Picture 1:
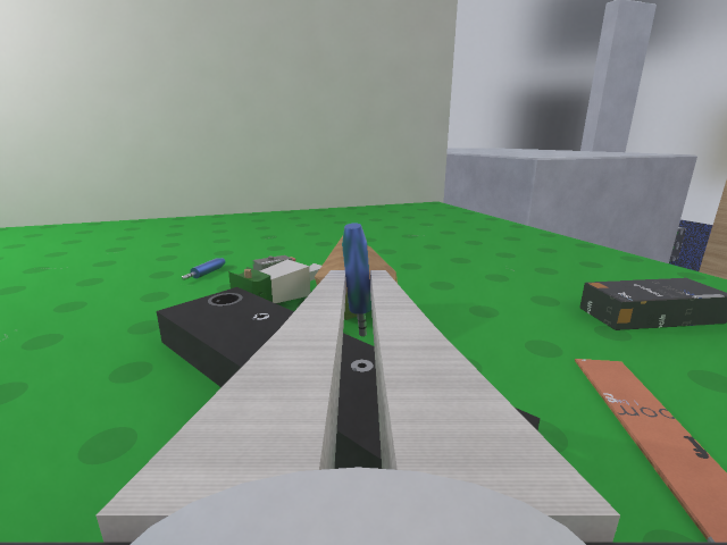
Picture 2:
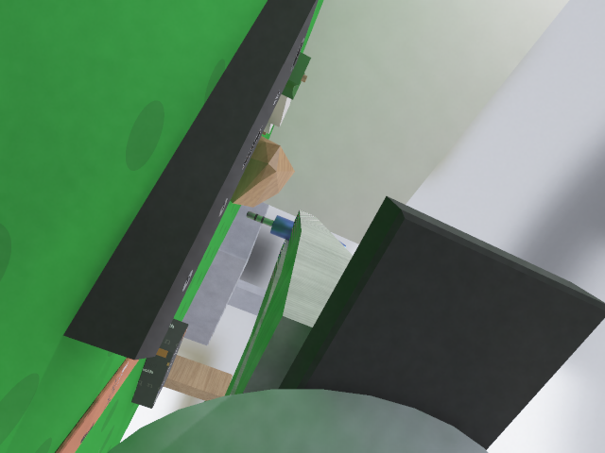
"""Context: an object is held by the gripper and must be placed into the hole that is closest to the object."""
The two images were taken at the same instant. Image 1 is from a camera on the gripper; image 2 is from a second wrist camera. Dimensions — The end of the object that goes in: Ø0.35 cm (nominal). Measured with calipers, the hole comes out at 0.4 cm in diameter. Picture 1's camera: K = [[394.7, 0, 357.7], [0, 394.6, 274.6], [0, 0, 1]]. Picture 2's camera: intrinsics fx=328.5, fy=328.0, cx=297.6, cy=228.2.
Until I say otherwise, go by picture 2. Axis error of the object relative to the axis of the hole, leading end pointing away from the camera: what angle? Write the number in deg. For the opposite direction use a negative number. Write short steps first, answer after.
If it were straight, the object would be seen about 89° from end-on
It's seen about 80° from end-on
Its tail end leans 89 - 80 = 9° closer to the camera, so its leading end points farther from the camera
Final answer: 9
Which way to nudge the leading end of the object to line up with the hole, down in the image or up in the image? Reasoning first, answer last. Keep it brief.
Leading end at (247, 213), hole at (223, 207)
Gap along the axis ≈ 11.2 mm
Pushed straight in, it lands at (225, 204)
Its miss has a component of 3.5 px up in the image
Scale that way ≈ 2.1 px/mm
Offset = 3.5 / 2.1 = 1.7 mm
Final answer: down
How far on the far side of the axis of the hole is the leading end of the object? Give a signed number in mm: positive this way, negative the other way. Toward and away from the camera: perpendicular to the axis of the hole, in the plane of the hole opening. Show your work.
Picture 2: leading end at (247, 213), hole at (223, 207)
Picture 1: leading end at (363, 334), hole at (362, 365)
Let g be the gap along the axis, d the offset away from picture 2's camera, and s the offset downward in picture 2
s ≈ -1.7 mm
In picture 2 it looks 11.8 mm out along the axis: 1.0 g + 0.09 d = 11.8
In picture 1 it looks 13.0 mm out along the axis: 0.85 g + 0.5 d - 0.17 s = 13.0
Solving: g = 11.2 mm, d = 6.3 mm
Final answer: 6.3
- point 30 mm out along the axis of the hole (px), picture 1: (362, 301)
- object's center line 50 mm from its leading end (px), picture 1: (353, 227)
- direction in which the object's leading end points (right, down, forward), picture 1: [0.08, 0.89, 0.46]
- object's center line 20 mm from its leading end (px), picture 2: (285, 228)
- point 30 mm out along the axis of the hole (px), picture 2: (282, 232)
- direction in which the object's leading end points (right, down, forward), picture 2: [-0.93, -0.36, 0.02]
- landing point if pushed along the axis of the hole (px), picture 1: (363, 357)
